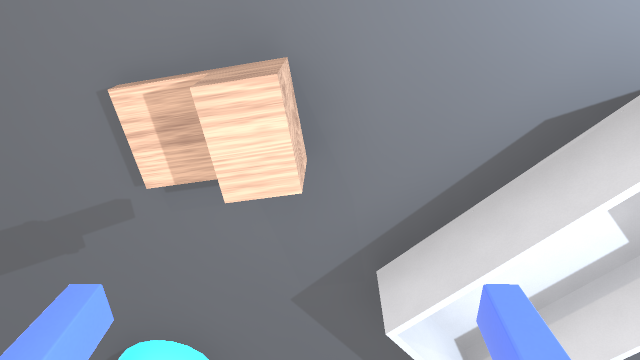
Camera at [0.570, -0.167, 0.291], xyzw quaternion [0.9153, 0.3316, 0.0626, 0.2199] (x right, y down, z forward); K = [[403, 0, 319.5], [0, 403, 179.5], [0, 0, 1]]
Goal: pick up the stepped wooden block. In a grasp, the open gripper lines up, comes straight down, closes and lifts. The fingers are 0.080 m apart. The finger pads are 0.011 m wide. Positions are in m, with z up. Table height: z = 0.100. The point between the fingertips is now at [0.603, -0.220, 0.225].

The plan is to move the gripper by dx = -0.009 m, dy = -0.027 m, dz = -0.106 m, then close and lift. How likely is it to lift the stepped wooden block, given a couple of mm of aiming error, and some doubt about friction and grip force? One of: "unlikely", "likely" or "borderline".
likely
